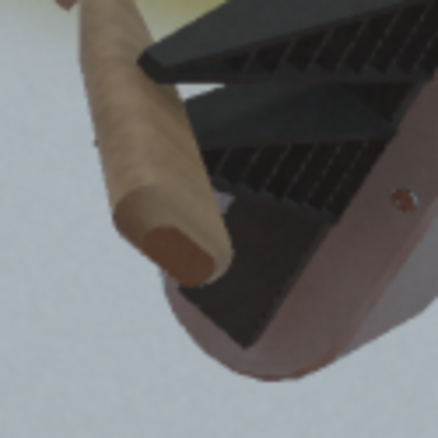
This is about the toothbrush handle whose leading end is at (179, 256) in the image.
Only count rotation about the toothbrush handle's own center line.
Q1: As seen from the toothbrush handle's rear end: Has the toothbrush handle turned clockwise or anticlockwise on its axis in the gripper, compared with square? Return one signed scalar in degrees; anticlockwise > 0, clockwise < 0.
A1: 20

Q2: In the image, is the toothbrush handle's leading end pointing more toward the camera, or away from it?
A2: toward

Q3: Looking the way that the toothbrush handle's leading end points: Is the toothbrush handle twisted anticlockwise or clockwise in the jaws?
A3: anticlockwise
